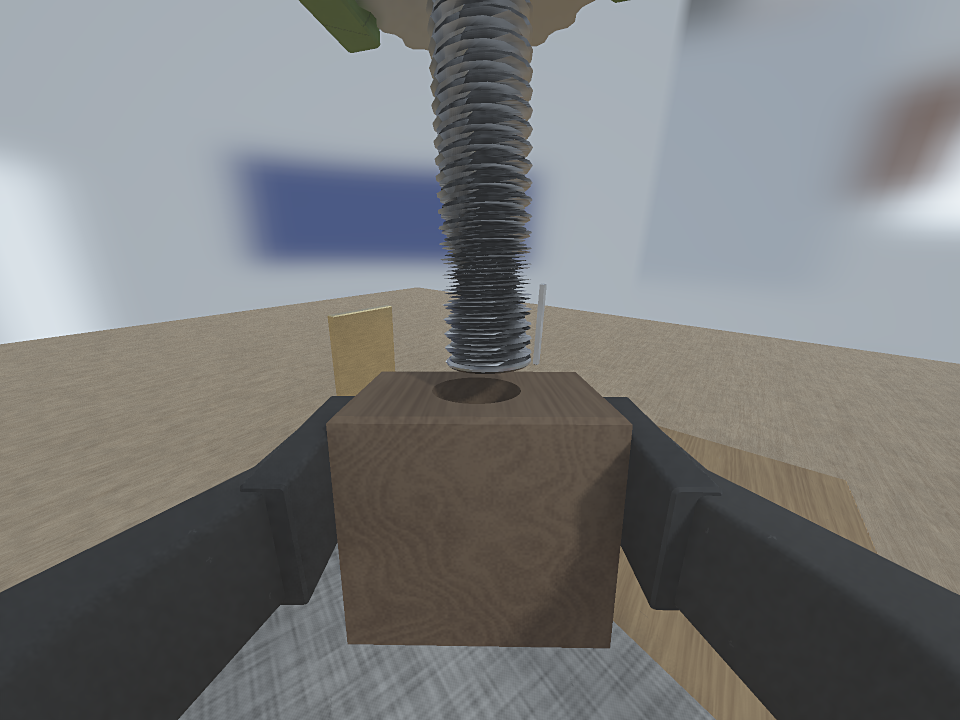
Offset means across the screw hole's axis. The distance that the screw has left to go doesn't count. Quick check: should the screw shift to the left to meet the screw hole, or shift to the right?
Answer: It should shift to the left.

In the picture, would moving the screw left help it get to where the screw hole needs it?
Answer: Yes

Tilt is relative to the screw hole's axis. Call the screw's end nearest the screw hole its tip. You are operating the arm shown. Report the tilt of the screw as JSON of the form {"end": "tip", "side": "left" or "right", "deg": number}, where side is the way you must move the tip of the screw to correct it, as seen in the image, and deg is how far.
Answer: {"end": "tip", "side": "left", "deg": 1.9}

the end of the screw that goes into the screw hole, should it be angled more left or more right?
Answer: left
